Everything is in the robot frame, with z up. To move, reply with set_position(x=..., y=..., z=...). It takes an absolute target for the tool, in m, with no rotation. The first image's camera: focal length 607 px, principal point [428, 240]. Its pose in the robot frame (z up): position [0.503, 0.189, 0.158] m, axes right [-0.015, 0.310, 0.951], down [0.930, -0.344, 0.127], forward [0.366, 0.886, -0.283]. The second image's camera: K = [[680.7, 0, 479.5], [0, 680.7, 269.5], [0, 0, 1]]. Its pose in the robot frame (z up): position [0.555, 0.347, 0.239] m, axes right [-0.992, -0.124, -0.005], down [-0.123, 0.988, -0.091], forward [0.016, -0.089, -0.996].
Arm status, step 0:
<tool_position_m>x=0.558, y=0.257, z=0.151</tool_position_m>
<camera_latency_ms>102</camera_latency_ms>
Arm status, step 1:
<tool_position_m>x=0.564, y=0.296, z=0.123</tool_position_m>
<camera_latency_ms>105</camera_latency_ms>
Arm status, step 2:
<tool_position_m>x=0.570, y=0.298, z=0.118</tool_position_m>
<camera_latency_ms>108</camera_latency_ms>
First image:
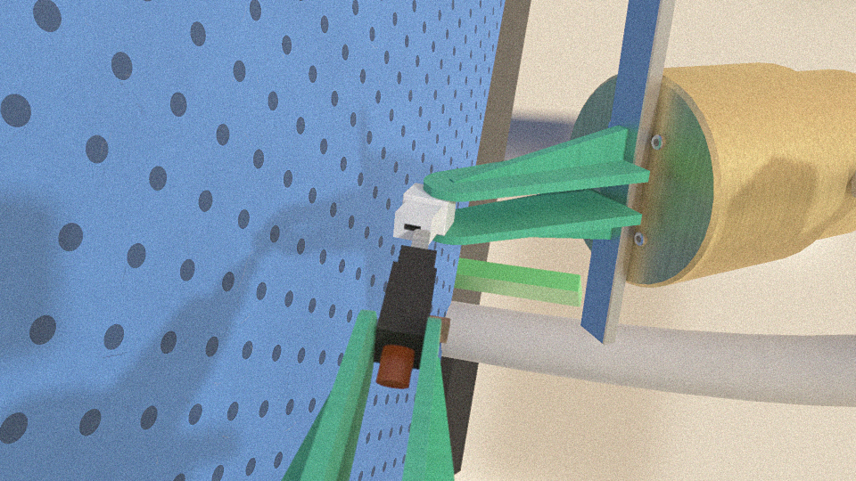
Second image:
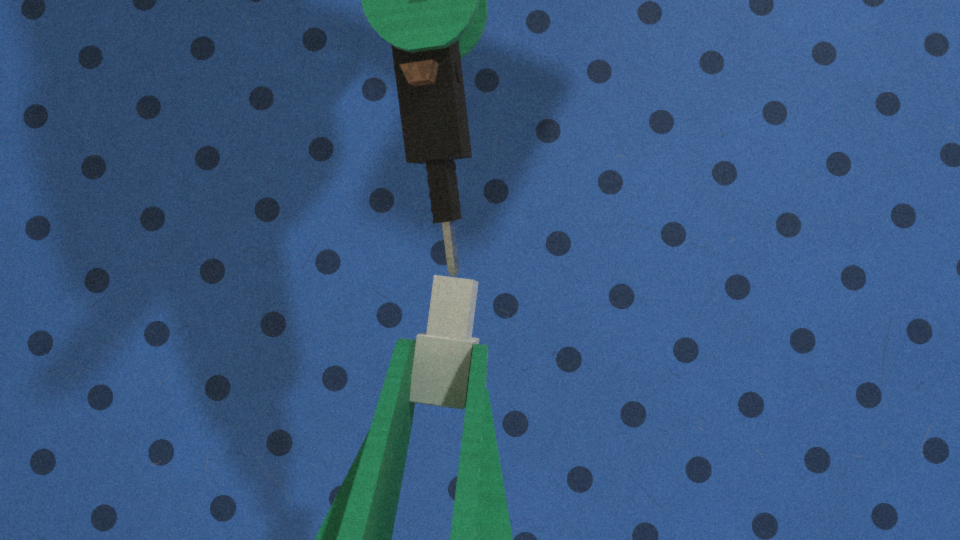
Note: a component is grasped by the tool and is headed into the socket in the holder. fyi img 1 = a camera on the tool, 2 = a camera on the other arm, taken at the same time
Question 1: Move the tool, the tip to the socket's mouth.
set_position(x=0.570, y=0.298, z=0.115)
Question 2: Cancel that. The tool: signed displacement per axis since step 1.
x=0.006, y=0.002, z=-0.005
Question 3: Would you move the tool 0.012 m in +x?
set_position(x=0.582, y=0.298, z=0.118)
